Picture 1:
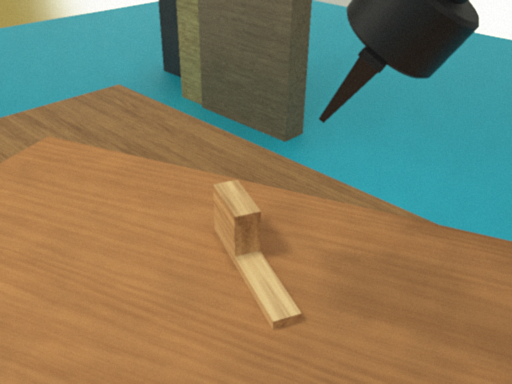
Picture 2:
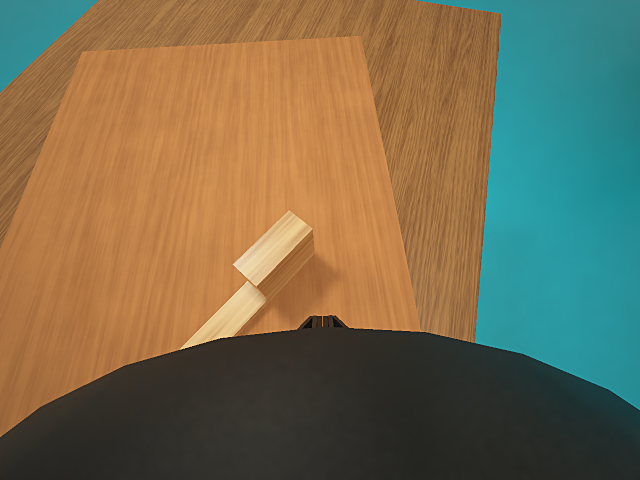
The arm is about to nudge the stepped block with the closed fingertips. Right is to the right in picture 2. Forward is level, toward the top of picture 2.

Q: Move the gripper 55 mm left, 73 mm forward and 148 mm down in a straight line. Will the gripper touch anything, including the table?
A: Yes
